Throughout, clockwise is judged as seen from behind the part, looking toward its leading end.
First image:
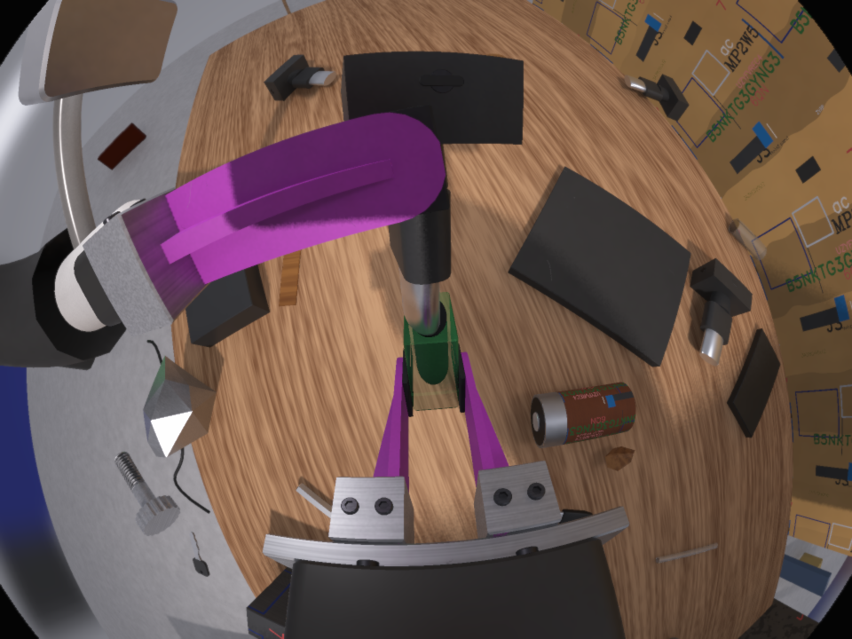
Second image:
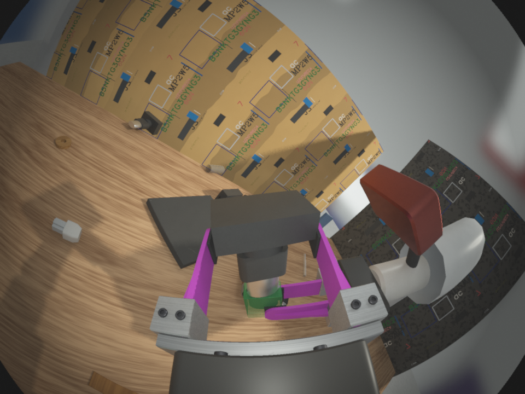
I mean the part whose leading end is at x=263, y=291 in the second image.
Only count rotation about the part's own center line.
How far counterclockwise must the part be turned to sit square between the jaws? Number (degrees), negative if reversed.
-13
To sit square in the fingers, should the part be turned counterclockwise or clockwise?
clockwise
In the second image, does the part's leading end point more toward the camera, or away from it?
away
